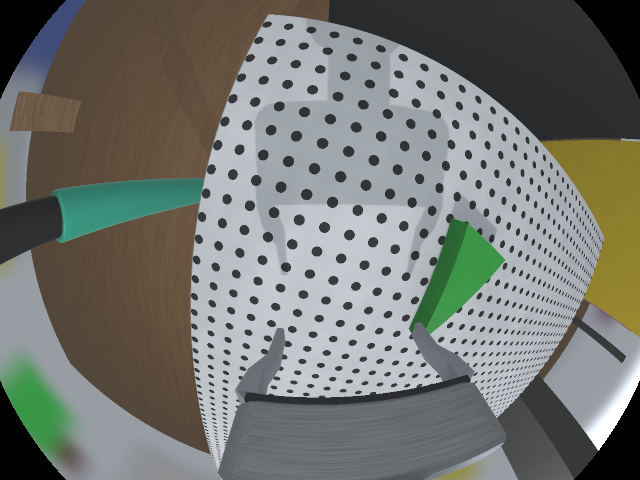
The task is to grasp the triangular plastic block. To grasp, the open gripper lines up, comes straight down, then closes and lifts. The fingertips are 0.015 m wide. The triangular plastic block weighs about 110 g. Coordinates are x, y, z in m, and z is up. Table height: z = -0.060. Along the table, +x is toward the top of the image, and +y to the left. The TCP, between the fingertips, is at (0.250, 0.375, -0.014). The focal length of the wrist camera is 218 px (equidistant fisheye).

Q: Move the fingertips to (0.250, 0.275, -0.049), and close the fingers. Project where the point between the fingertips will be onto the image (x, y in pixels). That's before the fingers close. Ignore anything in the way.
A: (440, 305)

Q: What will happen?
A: It's held firmly, and lifts cleanly.

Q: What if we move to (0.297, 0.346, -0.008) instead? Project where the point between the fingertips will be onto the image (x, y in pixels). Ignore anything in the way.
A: (397, 286)

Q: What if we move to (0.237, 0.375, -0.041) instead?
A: (347, 327)

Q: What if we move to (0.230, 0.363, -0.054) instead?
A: (357, 324)

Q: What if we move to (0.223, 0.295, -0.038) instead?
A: (422, 333)

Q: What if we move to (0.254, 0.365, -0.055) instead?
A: (356, 304)

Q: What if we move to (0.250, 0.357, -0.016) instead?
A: (373, 332)

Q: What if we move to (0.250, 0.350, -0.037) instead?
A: (375, 317)

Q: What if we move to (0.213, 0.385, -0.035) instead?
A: (336, 349)
